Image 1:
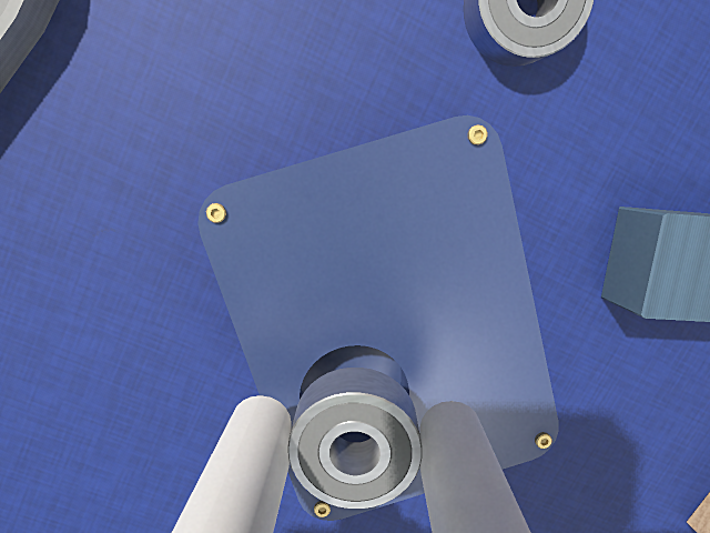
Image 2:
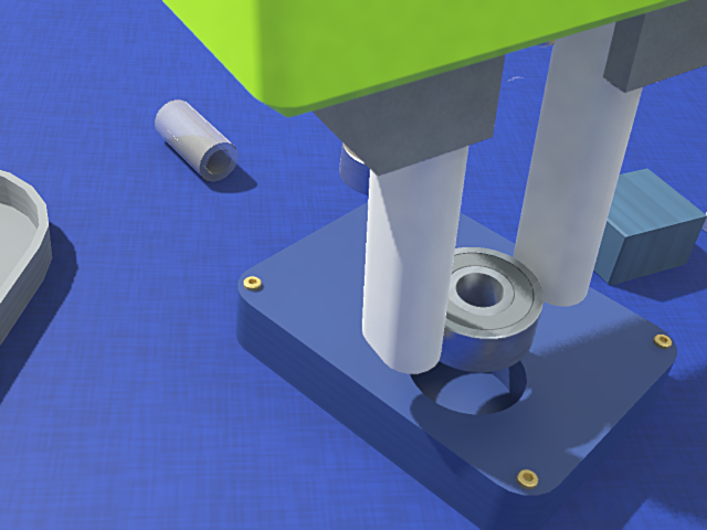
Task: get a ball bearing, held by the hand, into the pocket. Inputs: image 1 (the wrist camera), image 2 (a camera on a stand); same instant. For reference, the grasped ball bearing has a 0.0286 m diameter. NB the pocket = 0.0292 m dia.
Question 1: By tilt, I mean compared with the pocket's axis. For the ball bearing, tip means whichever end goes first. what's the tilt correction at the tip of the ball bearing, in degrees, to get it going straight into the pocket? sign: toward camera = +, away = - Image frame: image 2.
+6°
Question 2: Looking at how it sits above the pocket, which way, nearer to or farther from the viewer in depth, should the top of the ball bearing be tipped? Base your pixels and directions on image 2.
Away from the viewer
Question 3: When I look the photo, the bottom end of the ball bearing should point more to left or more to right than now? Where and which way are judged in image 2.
left
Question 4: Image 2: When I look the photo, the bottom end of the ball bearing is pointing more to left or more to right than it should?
right
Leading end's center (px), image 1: (355, 422)
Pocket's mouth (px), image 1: (354, 397)
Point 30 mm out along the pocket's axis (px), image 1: (367, 467)
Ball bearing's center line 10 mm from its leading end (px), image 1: (354, 449)
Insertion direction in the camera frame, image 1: [-0.08, -0.22, 0.97]
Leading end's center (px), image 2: (472, 324)
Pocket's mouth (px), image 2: (467, 369)
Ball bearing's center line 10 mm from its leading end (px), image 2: (478, 294)
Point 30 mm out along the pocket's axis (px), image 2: (493, 273)
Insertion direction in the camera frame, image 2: [-0.12, 0.77, 0.62]
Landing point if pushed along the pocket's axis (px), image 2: (461, 367)
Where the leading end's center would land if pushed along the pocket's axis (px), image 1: (351, 394)
